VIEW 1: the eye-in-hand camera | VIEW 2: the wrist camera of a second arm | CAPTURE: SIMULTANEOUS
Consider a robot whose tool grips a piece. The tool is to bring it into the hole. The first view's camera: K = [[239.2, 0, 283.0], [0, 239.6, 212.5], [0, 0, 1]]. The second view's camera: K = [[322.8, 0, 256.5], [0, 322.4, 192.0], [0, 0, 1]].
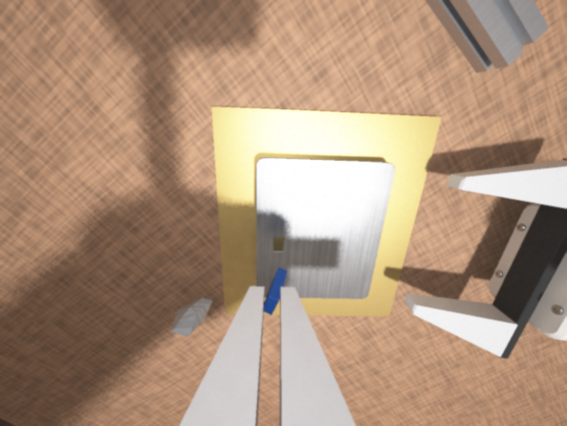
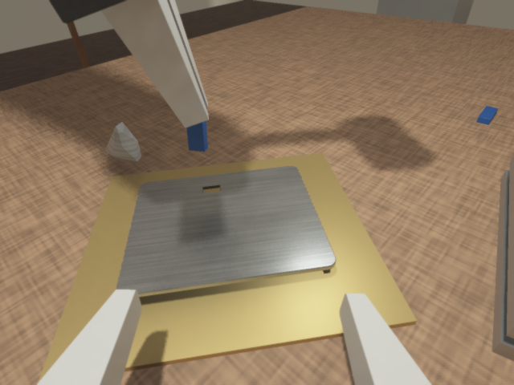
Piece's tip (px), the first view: [280, 275]
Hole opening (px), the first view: [278, 244]
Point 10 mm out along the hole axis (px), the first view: [278, 252]
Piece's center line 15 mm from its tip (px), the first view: [274, 291]
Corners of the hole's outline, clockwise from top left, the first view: [274, 237], [283, 237], [283, 251], [273, 251]
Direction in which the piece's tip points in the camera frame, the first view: [0.16, -0.29, 0.94]
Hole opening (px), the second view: [211, 188]
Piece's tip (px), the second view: [198, 149]
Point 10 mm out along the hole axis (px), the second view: [209, 175]
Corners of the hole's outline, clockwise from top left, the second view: [202, 186], [219, 184], [220, 191], [202, 193]
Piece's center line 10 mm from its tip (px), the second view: [197, 131]
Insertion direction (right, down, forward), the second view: [0.04, 0.77, 0.63]
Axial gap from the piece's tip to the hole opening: 28 mm
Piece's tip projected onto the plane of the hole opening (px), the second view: [205, 190]
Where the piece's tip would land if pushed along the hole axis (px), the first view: [279, 249]

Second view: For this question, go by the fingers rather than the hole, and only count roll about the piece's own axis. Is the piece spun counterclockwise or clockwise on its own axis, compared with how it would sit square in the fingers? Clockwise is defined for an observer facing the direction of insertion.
Clockwise

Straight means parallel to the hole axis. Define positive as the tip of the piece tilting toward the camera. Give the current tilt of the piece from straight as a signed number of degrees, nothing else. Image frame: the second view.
10

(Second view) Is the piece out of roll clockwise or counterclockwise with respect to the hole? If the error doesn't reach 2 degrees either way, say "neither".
Clockwise

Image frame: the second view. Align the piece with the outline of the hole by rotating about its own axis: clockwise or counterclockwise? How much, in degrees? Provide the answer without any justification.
21 degrees counterclockwise

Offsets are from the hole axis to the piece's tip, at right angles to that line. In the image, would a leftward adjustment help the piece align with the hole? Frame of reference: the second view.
No

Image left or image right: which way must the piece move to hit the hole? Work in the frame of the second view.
Image right
